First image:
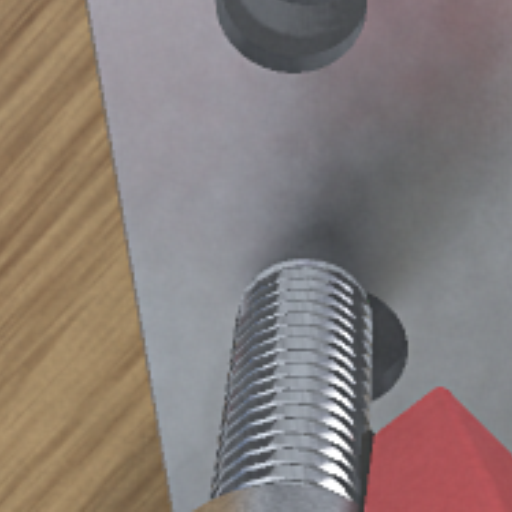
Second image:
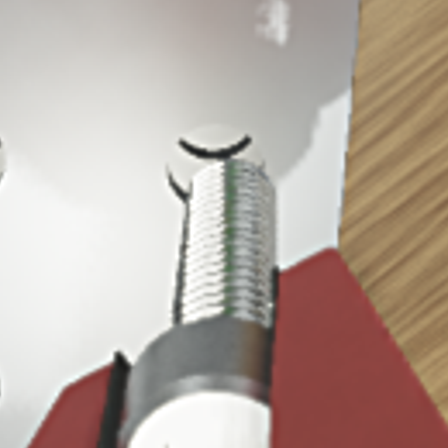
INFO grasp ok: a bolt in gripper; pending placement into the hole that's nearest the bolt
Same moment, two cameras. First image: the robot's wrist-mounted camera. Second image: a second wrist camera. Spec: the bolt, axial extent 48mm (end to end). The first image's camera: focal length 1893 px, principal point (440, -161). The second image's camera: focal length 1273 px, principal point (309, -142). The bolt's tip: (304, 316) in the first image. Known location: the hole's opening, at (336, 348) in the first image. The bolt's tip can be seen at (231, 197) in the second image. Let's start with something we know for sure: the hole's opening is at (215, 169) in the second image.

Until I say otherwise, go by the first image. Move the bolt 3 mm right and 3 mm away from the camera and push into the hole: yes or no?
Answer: No. Tilt the bolt's back end 2° left and 3° away from the camera, pivoting on its tip. Then make that move, and guide it straight in.
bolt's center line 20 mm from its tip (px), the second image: (226, 289)
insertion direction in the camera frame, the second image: [-0.08, -0.23, 0.97]
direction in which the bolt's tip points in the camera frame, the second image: [-0.03, -0.26, 0.96]
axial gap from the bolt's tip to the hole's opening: 0 mm
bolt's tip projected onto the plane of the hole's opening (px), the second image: (231, 195)
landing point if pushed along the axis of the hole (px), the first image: (305, 313)
